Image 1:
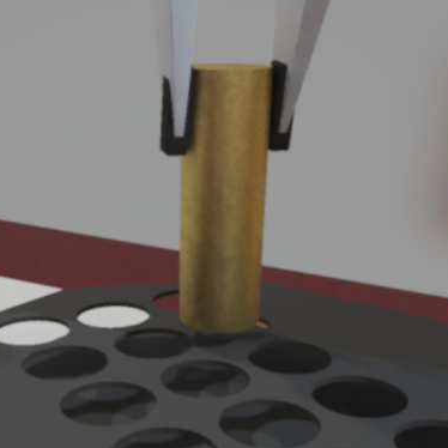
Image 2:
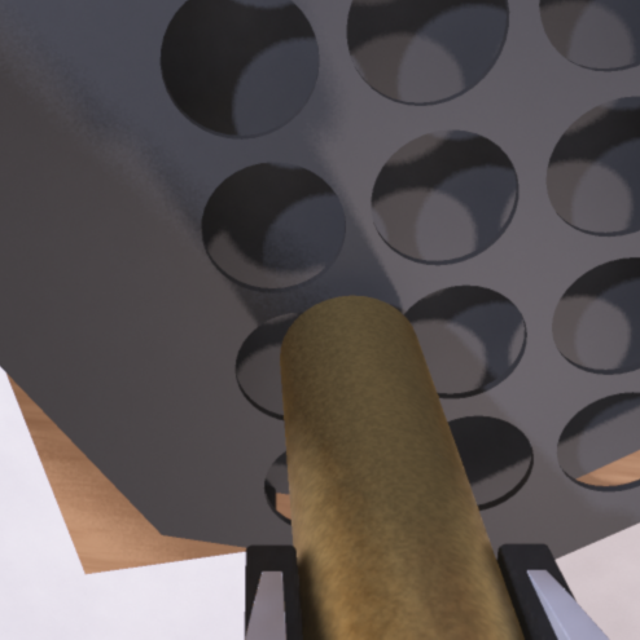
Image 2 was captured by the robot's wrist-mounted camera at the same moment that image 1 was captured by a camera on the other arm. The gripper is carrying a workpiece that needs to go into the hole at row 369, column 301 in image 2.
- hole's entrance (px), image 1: [233, 325]
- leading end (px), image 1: [219, 316]
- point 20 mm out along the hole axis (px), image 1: [234, 278]
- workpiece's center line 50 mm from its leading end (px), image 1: [222, 187]
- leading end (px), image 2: [349, 357]
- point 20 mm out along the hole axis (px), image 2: [306, 422]
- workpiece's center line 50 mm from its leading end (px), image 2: [382, 513]
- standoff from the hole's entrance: 8.0 mm
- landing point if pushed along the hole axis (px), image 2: [346, 337]
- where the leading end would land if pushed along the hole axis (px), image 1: [218, 336]
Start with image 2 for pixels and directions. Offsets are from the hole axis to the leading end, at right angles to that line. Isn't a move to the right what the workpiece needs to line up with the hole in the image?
No
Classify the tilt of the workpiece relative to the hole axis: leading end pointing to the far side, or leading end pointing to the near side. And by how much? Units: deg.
far side, 2.0 degrees
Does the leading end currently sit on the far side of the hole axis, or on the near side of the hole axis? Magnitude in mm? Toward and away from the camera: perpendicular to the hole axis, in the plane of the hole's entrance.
near side, 7.1 mm
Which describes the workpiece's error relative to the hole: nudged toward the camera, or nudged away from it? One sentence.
It's nudged toward the camera.
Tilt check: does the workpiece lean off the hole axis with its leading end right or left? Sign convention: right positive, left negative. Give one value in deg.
-0.9
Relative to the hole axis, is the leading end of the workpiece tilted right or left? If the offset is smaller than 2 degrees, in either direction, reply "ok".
ok
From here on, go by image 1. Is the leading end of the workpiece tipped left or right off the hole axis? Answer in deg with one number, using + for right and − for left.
-0.3
